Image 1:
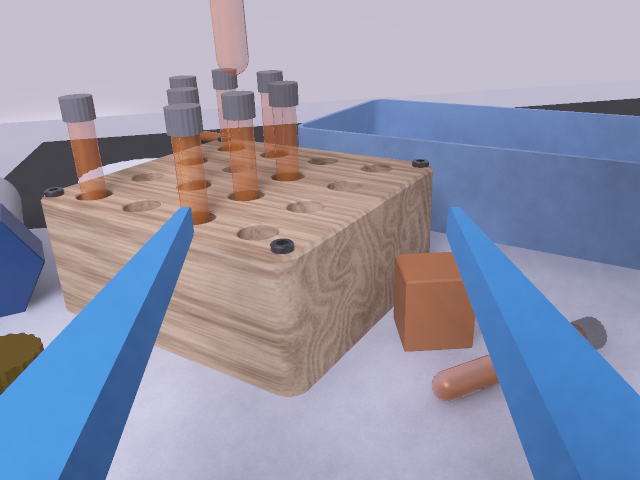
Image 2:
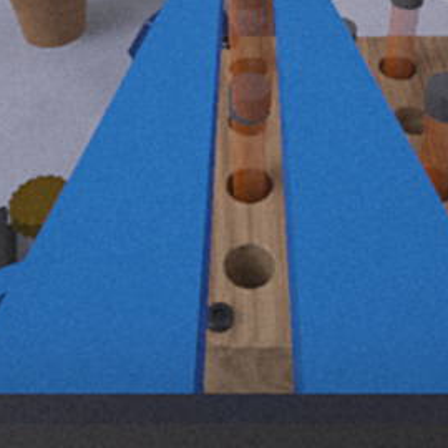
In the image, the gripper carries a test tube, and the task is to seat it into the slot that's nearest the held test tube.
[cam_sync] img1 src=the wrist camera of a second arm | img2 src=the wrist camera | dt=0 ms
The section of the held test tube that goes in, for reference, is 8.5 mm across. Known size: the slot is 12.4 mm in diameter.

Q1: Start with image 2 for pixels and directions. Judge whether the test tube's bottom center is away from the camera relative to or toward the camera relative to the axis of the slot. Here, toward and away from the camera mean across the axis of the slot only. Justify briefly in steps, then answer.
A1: Image 2: bottom at (252, 115), slot at (250, 264)
Image 1: bottom at (234, 74), slot at (258, 231)
Let g be the gap along the axis, d the offset away from image 2's camera, and s the offset to the right in image 2
s ≈ 0.5 mm
In image 2 it looks 29.5 mm out along the axis: 0.59 g + 0.81 d = 29.5
In image 1 it looks 42.1 mm out along the axis: 0.93 g + 0.24 d + 0.28 s = 42.1
Solving: g = 44.0 mm, d = 4.4 mm
Answer: Away
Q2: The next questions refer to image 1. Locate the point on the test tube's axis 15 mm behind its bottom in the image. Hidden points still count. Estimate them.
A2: (228, 14)
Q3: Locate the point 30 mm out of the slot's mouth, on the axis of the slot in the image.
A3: (249, 129)
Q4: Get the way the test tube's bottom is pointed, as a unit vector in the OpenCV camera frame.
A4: [0.05, 0.91, 0.40]
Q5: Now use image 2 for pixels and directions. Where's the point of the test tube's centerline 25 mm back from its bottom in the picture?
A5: (250, 19)
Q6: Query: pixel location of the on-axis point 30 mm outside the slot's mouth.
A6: (250, 176)
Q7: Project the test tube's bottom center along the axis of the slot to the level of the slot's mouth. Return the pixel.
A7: (252, 249)
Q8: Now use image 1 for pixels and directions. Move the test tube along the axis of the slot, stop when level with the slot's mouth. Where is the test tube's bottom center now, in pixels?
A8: (248, 228)
